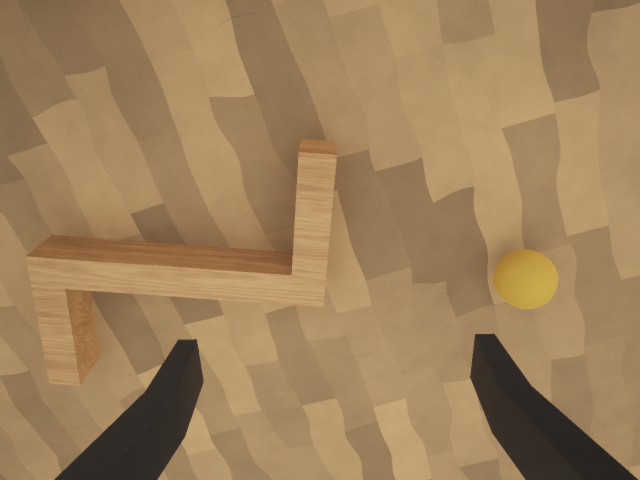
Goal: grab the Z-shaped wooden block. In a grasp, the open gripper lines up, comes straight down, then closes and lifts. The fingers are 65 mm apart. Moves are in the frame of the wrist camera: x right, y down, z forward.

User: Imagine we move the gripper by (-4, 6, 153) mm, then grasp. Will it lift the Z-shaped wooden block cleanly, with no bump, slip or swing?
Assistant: No.

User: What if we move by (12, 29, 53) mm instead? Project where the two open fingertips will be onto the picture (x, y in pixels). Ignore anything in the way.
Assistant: (272, 408) and (461, 405)
